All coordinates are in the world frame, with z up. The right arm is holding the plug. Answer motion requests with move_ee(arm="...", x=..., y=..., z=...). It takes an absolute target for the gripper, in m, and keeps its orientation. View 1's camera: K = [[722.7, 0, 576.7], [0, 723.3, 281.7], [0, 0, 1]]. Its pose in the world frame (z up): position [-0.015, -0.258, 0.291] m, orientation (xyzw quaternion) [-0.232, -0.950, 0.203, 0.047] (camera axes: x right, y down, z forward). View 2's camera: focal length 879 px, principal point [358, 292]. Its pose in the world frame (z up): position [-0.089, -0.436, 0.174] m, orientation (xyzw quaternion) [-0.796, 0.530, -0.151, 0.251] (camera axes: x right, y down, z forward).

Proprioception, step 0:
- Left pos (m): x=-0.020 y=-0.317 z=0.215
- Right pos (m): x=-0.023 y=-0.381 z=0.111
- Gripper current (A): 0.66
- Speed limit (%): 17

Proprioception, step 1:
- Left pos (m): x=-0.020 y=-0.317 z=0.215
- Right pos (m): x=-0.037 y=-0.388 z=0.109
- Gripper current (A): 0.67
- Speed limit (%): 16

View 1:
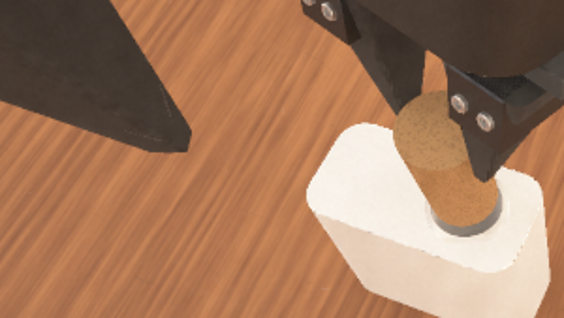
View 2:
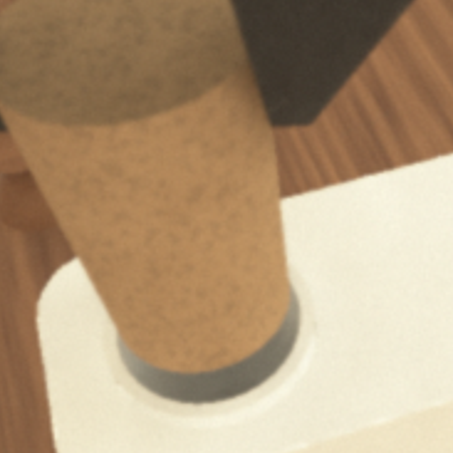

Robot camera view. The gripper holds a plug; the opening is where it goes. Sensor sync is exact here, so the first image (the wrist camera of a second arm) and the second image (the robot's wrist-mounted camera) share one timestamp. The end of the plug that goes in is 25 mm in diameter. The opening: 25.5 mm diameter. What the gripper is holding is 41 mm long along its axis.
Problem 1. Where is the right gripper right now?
x=-0.037 y=-0.388 z=0.109

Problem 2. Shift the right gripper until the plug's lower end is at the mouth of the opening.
move_ee(arm="right", x=-0.037, y=-0.388, z=0.103)
